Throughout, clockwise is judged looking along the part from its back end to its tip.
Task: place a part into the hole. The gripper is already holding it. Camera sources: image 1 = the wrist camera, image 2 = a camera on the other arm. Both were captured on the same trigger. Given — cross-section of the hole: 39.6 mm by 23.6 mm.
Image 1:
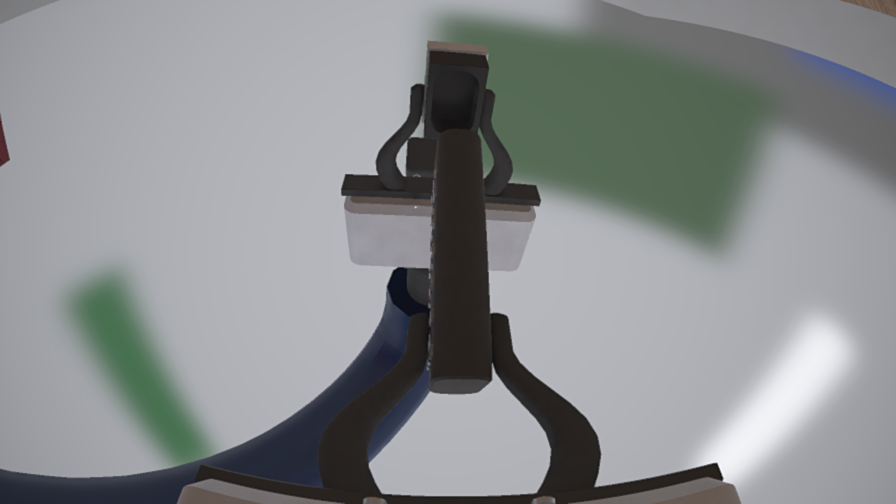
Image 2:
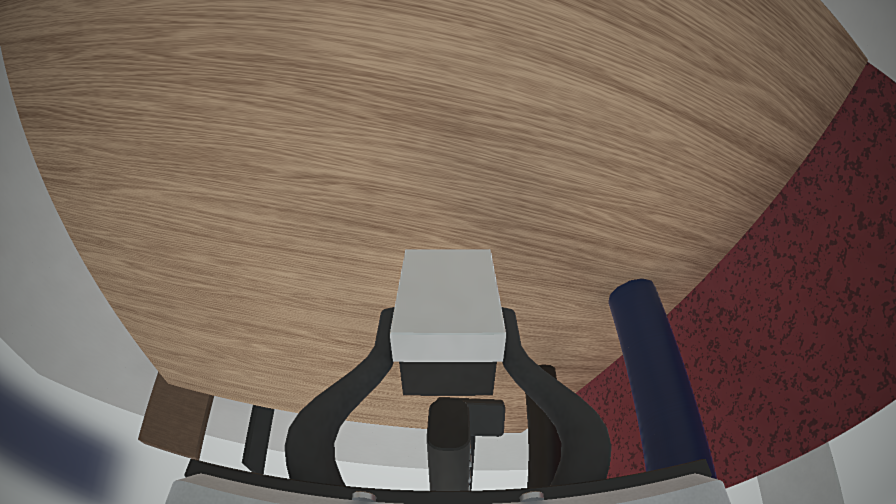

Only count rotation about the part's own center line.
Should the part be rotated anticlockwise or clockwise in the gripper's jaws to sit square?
anticlockwise
